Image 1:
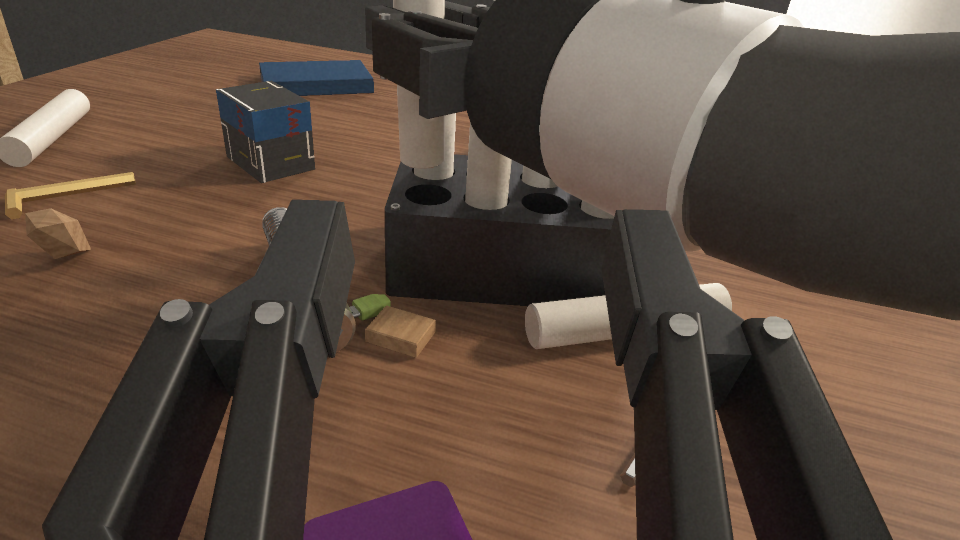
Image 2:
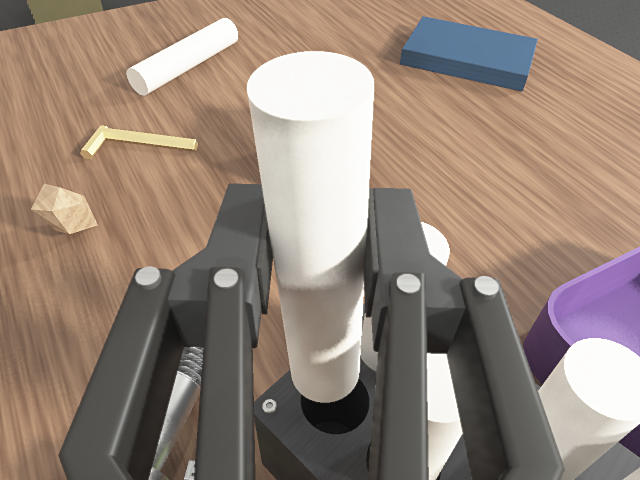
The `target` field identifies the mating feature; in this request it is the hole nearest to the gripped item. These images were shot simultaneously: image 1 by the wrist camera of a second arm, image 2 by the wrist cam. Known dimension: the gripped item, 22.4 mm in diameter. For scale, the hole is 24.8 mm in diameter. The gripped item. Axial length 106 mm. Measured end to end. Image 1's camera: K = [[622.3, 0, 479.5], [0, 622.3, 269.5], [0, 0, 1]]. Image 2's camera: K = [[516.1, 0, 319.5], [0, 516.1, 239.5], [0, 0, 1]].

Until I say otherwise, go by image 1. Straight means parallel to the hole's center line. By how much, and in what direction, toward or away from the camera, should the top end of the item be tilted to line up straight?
2° away from the camera
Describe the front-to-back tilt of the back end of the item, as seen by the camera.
Leaning toward the camera
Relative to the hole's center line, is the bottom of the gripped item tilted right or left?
right
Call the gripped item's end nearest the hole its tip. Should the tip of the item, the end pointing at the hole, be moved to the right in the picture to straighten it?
No
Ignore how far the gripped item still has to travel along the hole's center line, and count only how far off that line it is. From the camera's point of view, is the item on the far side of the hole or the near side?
The near side
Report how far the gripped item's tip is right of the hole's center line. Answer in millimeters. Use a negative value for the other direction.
-3.5
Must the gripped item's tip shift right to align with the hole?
yes
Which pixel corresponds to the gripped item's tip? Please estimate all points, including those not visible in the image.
(422, 160)
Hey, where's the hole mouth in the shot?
(428, 194)
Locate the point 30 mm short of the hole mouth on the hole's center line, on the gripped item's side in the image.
(429, 140)
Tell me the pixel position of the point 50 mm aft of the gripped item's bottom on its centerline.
(420, 60)
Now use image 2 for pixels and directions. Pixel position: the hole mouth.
(335, 400)
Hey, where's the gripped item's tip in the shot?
(325, 371)
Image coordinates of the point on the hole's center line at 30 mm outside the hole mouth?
(339, 358)
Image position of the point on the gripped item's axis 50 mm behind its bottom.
(320, 278)
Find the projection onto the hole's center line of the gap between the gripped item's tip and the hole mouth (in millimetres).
20.4 mm
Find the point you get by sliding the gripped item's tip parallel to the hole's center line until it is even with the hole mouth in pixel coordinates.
(323, 399)
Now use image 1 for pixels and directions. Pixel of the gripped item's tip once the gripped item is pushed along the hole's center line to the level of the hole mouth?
(421, 196)
